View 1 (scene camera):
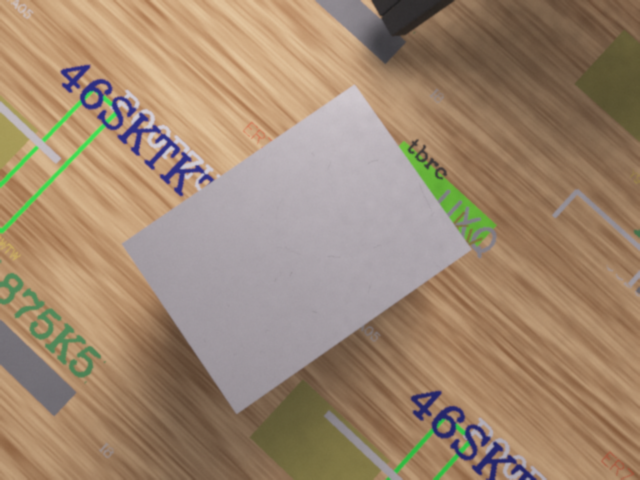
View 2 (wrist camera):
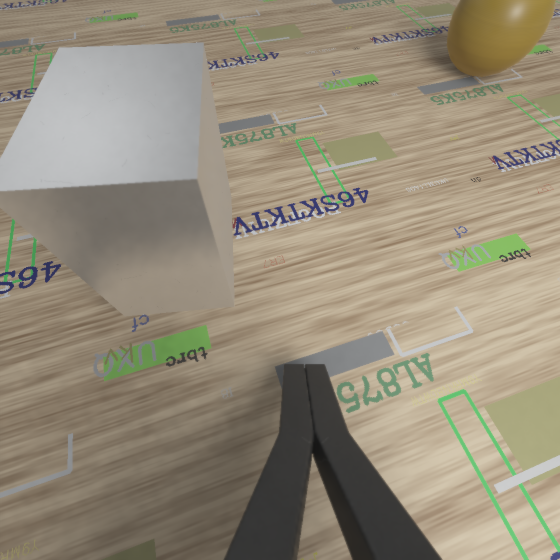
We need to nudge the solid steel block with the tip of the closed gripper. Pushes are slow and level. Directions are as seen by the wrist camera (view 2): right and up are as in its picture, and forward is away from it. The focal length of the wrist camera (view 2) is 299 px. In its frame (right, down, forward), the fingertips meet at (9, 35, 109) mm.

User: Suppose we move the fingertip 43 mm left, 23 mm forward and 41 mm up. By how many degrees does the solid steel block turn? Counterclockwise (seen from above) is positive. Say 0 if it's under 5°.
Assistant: 0
